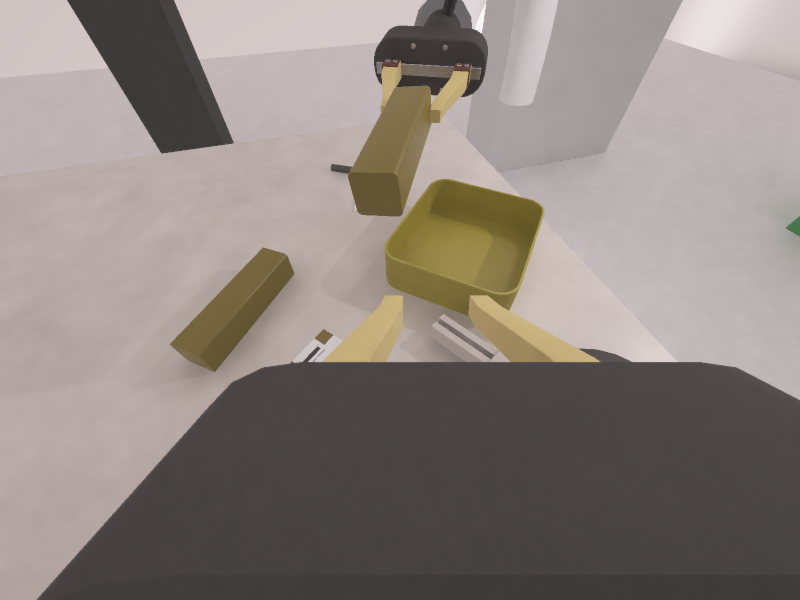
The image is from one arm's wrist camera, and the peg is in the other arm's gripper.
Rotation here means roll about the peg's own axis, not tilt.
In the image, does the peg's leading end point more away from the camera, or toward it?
toward

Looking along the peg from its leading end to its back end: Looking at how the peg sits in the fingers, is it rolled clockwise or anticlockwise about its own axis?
anticlockwise

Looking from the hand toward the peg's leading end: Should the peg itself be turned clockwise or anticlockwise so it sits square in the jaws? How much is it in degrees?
6° anticlockwise

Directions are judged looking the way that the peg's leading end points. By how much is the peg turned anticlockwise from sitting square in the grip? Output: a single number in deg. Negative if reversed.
-6

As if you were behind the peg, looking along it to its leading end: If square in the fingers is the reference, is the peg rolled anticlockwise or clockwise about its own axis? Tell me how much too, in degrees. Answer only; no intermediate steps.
6° clockwise
